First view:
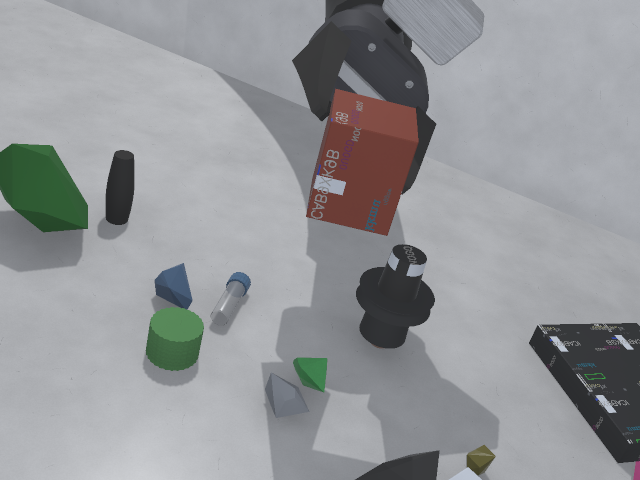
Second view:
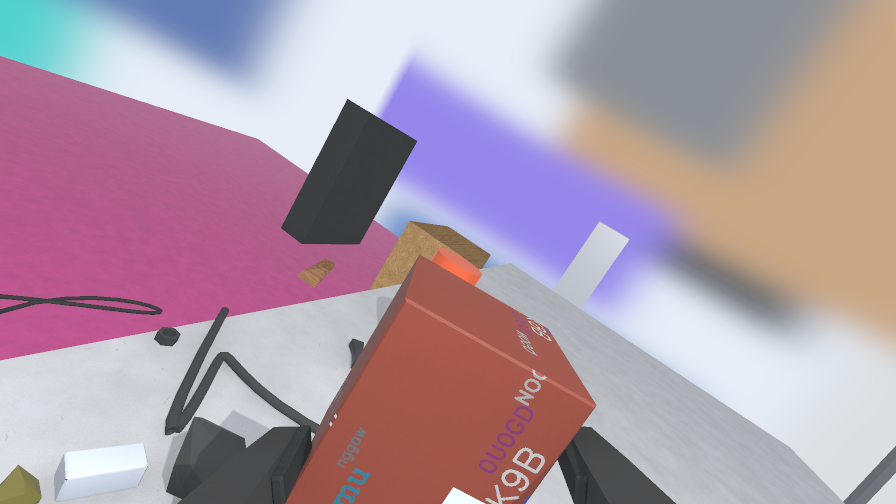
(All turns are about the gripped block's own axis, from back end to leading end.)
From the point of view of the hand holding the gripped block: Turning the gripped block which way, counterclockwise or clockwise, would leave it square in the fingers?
counterclockwise
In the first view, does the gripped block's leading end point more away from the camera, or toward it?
toward
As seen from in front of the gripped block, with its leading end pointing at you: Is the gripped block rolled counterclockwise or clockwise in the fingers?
counterclockwise
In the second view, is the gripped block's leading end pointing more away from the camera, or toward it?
away
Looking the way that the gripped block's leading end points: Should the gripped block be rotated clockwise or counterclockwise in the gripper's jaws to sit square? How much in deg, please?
counterclockwise, 31°
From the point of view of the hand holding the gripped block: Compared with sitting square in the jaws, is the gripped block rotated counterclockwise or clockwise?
clockwise
